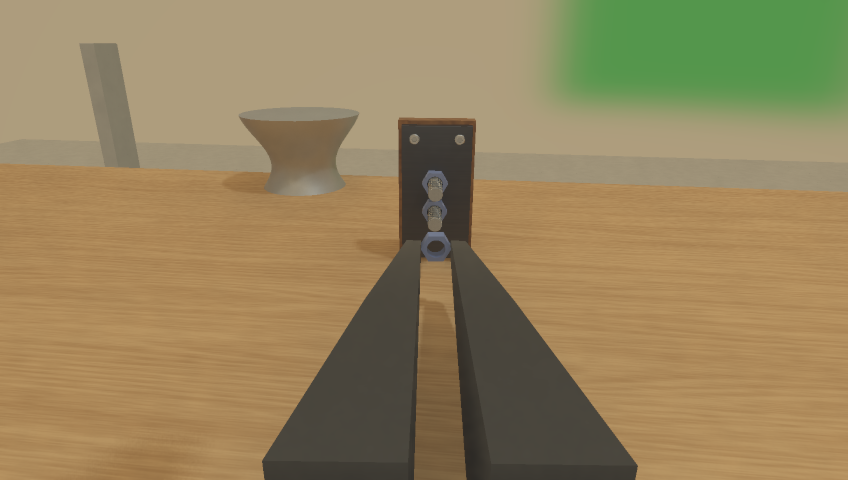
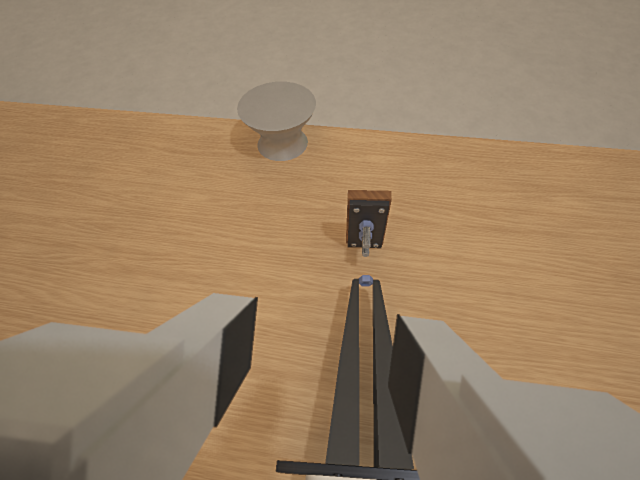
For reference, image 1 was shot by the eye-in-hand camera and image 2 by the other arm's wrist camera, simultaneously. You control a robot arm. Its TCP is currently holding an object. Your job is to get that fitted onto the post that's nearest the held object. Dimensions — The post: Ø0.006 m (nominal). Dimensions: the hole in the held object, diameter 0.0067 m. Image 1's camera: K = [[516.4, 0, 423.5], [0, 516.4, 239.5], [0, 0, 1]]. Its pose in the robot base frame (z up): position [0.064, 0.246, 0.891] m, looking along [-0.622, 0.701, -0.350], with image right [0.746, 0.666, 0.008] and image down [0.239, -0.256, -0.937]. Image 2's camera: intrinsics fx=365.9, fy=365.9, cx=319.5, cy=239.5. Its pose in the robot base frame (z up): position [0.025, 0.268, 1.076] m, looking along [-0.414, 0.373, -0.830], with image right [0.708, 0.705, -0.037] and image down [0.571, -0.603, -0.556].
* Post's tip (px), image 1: (434, 225)
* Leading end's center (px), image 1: (435, 243)
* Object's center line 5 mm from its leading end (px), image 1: (436, 248)
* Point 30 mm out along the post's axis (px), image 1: (435, 252)
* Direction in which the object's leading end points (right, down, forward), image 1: [-0.03, -0.36, 0.93]
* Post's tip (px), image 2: (365, 255)
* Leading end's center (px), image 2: (365, 277)
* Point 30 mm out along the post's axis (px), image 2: (365, 288)
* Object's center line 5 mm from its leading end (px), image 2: (365, 283)
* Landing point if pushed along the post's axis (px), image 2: (365, 255)
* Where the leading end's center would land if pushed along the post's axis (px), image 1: (434, 225)
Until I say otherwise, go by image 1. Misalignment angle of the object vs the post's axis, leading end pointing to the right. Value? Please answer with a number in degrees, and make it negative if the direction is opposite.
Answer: -2
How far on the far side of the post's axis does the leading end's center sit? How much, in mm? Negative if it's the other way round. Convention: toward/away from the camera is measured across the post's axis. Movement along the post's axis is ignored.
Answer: +0.3
